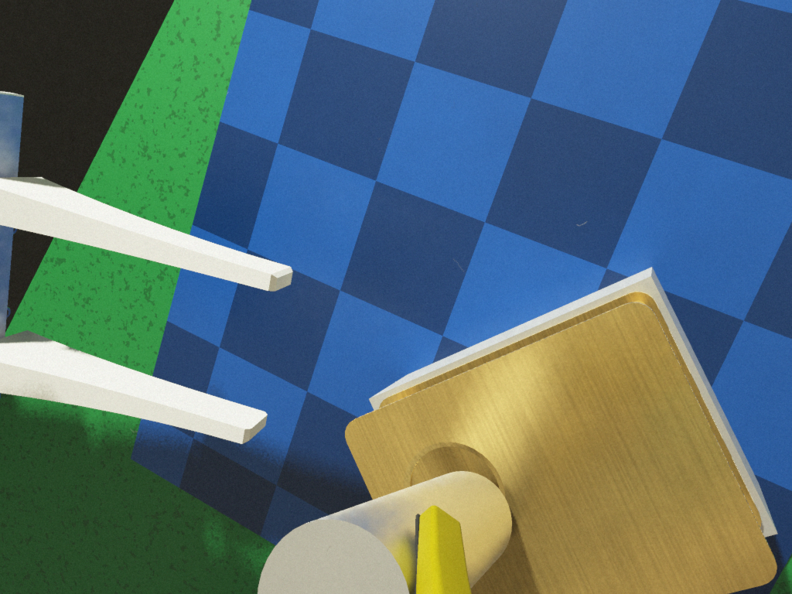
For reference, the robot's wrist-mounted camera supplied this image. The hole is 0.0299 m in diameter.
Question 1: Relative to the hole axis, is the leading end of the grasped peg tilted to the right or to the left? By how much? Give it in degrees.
Left, 1°
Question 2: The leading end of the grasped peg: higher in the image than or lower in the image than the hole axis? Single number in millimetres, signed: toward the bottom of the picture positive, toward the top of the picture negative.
5.5
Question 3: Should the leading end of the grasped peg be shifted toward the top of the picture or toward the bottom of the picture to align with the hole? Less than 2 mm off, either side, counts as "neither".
Up
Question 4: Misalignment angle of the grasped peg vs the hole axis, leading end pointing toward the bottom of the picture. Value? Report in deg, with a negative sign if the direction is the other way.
15
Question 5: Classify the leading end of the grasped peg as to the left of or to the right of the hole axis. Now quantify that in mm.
Right, 5.3 mm
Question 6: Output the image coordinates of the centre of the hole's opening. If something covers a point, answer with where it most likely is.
x=453, y=493
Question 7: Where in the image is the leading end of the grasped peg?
x=464, y=520
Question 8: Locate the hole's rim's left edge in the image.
x=409, y=486
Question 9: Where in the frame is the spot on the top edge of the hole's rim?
x=453, y=448
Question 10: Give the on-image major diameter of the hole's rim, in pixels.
97 px
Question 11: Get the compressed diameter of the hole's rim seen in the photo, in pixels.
84 px
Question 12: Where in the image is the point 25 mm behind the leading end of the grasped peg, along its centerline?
x=442, y=534
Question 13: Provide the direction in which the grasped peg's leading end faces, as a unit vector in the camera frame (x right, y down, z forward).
[0.33, 0.15, 0.93]
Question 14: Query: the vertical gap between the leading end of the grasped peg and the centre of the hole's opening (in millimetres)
5.7 mm
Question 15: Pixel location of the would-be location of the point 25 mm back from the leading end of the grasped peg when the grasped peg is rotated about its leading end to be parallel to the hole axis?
x=439, y=558
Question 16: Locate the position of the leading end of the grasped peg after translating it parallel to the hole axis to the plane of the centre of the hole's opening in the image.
x=469, y=512
